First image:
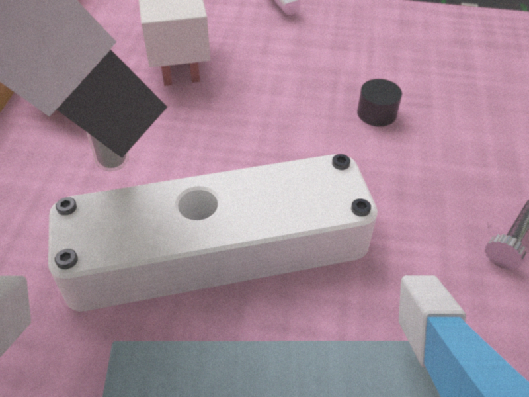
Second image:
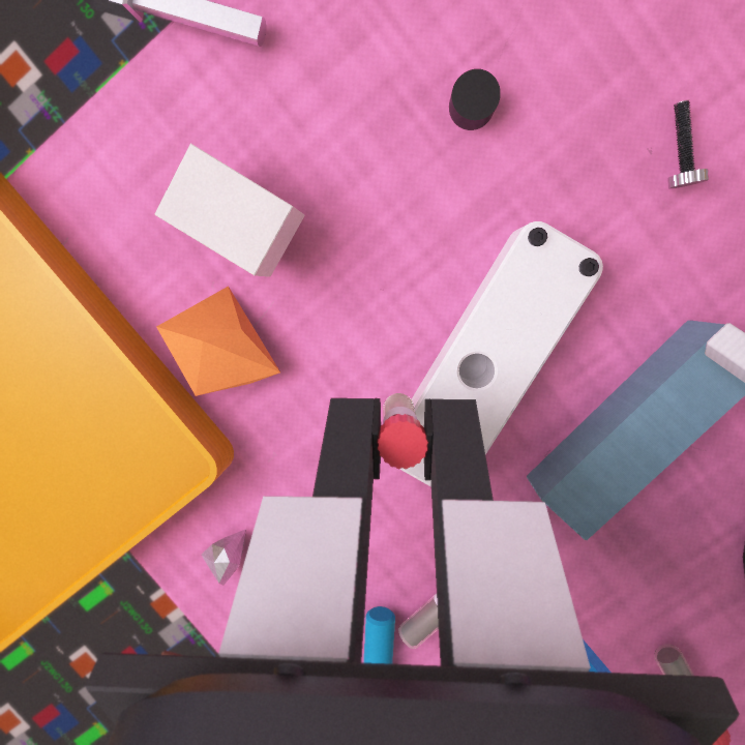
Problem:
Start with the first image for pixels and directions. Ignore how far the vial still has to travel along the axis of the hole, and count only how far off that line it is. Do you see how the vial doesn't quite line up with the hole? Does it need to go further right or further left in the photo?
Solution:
It needs to go further right.
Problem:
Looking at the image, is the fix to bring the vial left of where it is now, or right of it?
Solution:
The fix is to bring it right.
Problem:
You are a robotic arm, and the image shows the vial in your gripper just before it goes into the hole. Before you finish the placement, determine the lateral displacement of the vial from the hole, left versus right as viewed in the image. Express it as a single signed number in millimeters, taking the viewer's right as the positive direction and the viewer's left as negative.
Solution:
-23.0 mm
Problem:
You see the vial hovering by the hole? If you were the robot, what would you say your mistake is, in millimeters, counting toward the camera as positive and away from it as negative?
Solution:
-18.9 mm
